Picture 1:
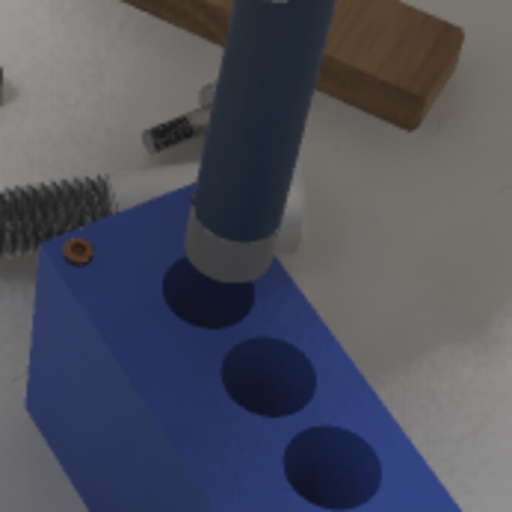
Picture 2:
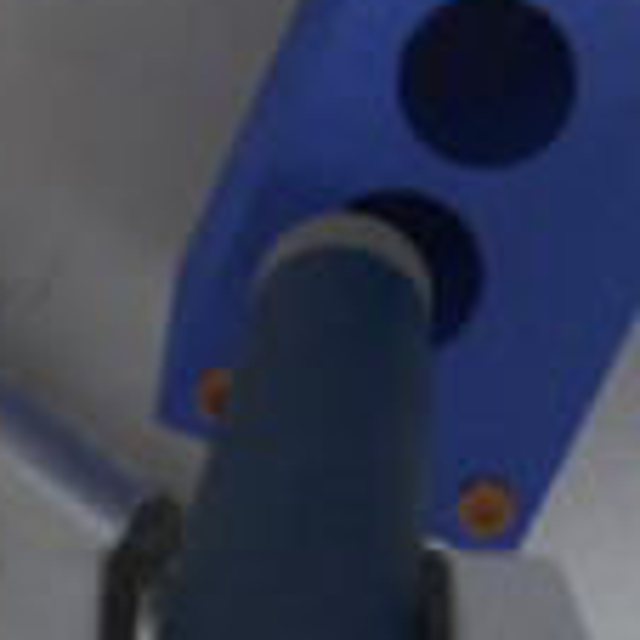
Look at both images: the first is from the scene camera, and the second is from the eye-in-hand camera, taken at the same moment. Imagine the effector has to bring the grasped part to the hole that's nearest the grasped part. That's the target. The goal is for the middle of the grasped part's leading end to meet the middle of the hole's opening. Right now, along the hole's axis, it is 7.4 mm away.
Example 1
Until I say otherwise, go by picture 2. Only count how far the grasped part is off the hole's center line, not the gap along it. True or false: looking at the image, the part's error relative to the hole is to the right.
False

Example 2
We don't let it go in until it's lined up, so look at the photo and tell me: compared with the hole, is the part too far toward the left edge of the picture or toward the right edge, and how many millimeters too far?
Toward the left edge, 5.3 mm

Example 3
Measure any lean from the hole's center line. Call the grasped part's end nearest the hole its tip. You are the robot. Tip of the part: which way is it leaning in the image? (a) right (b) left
a

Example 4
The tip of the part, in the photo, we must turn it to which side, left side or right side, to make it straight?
left

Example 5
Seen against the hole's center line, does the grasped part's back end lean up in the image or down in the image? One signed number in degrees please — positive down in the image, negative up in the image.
0
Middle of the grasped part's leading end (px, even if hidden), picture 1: [227, 251]
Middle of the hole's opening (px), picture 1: [208, 290]
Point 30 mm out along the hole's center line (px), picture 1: [224, 198]
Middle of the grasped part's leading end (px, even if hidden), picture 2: [343, 296]
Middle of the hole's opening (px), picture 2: [394, 275]
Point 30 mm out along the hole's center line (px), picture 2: [410, 362]
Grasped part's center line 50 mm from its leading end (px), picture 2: [317, 466]
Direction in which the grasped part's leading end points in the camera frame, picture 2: [0.06, -0.39, 0.92]
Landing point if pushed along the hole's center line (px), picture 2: [341, 276]
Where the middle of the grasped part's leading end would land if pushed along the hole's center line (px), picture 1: [223, 273]

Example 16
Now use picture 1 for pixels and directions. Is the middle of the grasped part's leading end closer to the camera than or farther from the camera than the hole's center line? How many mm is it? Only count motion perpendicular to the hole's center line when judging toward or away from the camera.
Farther, 4.8 mm

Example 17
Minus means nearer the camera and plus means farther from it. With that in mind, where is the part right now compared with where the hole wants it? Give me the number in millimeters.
+4.8 mm
